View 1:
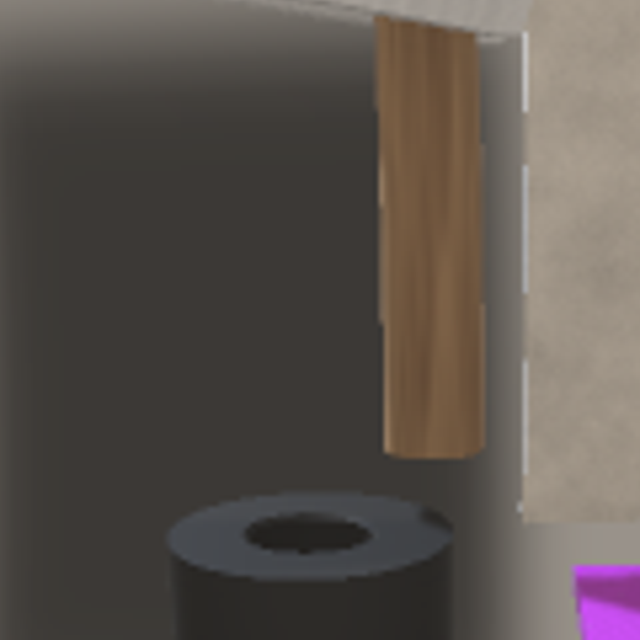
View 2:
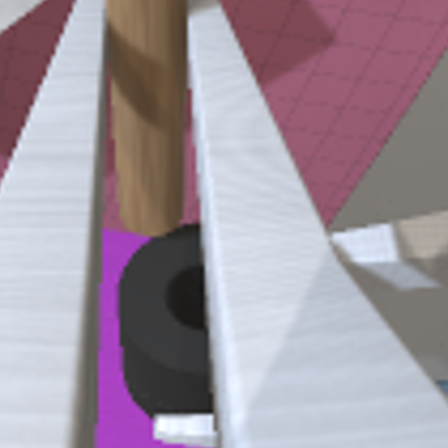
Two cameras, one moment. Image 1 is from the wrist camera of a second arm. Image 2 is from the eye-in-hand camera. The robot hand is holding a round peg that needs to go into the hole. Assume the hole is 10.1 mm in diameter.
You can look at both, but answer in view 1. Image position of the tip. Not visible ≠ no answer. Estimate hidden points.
(434, 447)
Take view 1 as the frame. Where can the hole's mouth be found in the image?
(309, 531)
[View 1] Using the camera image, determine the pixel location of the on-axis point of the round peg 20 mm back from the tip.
(431, 211)
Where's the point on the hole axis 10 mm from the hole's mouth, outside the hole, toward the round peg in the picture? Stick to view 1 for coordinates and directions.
(306, 411)
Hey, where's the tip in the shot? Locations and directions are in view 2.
(151, 209)
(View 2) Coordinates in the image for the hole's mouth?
(207, 294)
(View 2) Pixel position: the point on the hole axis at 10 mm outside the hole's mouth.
(210, 259)
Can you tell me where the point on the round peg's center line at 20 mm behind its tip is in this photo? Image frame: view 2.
(149, 123)
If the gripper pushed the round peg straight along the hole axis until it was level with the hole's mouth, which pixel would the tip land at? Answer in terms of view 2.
(152, 228)
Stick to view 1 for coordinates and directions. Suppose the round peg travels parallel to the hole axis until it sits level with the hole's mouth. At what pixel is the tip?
(435, 503)
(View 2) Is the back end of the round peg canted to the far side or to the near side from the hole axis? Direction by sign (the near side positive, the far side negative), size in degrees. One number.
0
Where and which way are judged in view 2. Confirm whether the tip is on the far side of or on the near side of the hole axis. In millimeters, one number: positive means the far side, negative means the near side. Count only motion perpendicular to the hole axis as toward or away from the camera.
10.4
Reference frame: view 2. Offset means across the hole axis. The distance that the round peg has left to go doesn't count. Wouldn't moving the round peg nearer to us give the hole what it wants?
Yes
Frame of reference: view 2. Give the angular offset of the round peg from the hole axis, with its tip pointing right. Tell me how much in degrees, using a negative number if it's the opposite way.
0
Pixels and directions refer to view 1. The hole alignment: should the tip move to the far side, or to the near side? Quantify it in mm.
7.4 mm to the near side
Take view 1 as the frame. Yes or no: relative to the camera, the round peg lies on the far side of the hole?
Yes
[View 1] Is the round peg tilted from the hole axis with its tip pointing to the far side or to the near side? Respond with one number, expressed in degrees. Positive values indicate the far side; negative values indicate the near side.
0
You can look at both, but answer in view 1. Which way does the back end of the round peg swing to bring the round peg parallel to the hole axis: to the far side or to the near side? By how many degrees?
0 deg
